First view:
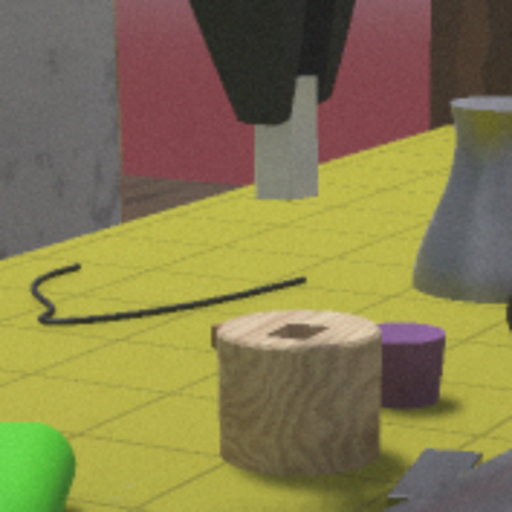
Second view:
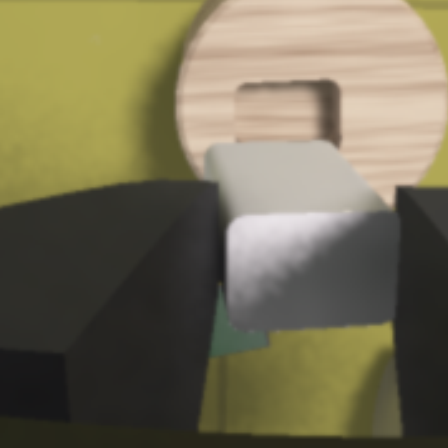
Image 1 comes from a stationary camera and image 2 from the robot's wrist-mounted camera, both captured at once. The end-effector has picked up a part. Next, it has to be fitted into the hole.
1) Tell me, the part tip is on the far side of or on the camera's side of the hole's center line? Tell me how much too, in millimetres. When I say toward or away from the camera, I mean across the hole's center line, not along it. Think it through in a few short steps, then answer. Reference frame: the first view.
The first view: tip at (287, 197), hole at (297, 331)
The second view: tip at (270, 186), hole at (288, 118)
Let g be the gap along the axis, d the offset away from the first view's camera, and s the offset to the right in the first view
s ≈ -2.8 mm
In the first view it looks 38.5 mm out along the axis: 0.97 g + 0.23 d = 38.5
In the second view it looks -5.4 mm across the axis (right is positive): 0.99 d + 0.13 s = -5.4
Solving: g = 40.9 mm, d = -5.1 mm
So: Camera's side, 5.1 mm
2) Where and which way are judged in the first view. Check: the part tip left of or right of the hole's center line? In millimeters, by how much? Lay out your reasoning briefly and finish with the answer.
Tip at (287, 197), hole at (297, 331)
Gap along the axis ≈ 40.7 mm
Pushed straight in, it lands at (288, 335)
Its miss has a component of 9.5 px left
Scale that way ≈ 3.35 px/mm
Offset = 9.5 / 3.35 = 2.8 mm
So: Left, 2.8 mm
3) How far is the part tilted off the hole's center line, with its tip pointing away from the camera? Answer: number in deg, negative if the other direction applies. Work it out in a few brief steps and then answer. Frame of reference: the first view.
If it were straight, the part would be seen about 80° from end-on
It's seen about 85° from end-on
Its tail end leans 85 - 80 = 5° away from the camera, so its tip points towards the camera
So: -5
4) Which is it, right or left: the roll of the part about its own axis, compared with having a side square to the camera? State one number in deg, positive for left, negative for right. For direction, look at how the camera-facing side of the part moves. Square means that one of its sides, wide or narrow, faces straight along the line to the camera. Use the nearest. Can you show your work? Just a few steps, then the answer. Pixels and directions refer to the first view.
Across its tip, its midline runs from (267, 196) to (306, 198)
Square to the camera, that would run from (265, 197) to (308, 197)
So it's rolled about 28° left
So: 28
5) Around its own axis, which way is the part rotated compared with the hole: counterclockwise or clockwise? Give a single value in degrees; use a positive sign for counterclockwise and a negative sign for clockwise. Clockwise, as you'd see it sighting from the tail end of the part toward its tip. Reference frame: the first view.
-3
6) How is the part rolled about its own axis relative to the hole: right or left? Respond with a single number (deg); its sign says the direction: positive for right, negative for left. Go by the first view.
-3
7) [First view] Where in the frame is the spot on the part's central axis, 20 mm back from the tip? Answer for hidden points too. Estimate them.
(285, 126)
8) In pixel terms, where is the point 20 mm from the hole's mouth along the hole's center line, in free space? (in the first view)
(297, 264)
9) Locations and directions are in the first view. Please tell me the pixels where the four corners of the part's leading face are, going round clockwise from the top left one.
(253, 199), (282, 194), (320, 195), (292, 200)
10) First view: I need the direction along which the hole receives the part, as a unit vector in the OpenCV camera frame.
[0.00, 0.92, 0.38]
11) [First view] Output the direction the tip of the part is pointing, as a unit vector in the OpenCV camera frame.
[0.00, 0.95, 0.30]
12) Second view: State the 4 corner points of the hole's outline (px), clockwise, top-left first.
(233, 83), (340, 78), (341, 153), (236, 158)
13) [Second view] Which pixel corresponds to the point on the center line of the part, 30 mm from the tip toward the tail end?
(309, 260)
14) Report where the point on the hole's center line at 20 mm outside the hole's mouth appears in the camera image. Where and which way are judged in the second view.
(298, 148)
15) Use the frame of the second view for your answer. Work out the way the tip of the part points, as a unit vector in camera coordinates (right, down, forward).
[-0.15, -0.20, 0.97]
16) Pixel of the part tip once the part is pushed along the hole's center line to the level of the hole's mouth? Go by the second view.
(255, 118)
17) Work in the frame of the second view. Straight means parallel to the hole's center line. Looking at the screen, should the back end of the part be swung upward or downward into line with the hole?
downward
